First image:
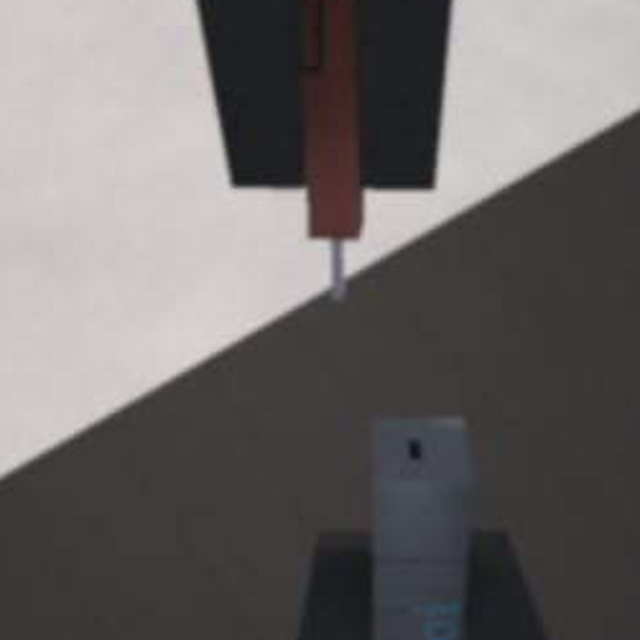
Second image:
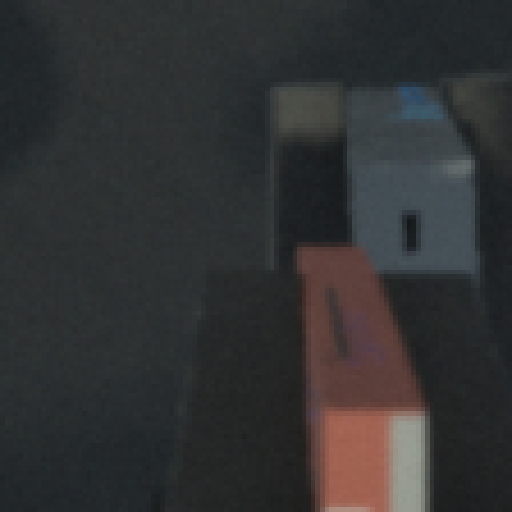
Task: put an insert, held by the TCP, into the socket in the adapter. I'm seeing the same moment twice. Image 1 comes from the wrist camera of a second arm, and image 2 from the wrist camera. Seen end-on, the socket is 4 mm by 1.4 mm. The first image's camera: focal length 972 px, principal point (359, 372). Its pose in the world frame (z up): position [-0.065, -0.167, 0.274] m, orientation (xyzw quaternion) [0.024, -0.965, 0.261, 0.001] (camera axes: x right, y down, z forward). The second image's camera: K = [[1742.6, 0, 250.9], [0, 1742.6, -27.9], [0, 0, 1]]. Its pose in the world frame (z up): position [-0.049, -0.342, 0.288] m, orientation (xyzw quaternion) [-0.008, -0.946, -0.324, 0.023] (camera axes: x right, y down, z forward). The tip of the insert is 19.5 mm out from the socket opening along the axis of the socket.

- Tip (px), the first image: (338, 294)
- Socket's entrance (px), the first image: (414, 449)
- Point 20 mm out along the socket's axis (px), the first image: (419, 298)
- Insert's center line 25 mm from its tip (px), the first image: (335, 59)
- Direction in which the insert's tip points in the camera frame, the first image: [0.00, 0.92, 0.39]
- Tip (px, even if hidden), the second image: (328, 281)
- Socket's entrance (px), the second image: (411, 232)
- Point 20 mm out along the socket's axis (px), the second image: (433, 298)
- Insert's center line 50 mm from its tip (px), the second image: (366, 451)
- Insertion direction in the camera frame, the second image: [-0.01, -0.14, 0.99]
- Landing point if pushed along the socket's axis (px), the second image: (318, 218)
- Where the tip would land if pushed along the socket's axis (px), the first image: (340, 440)
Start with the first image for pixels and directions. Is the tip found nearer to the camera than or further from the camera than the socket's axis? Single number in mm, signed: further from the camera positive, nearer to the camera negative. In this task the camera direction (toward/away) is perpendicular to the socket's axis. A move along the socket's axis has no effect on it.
1.8
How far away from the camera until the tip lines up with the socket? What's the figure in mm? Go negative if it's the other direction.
-1.8
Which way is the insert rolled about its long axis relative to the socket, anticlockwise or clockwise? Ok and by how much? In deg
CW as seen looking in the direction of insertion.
Unclear from this view: probably between 30° clockwise and 0°. I'd look again from closer, or from another side.
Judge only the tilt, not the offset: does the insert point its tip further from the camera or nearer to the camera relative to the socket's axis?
Nearer
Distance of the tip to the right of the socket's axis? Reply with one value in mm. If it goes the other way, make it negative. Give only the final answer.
-9.0
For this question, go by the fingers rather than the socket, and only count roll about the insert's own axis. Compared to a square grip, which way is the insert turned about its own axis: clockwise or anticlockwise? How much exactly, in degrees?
Hard to tell from this view: somewhere between 19° clockwise and 10° anticlockwise. I'd look again from closer, or from another side.
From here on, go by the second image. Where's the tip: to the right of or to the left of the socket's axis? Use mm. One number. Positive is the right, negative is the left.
-8.4
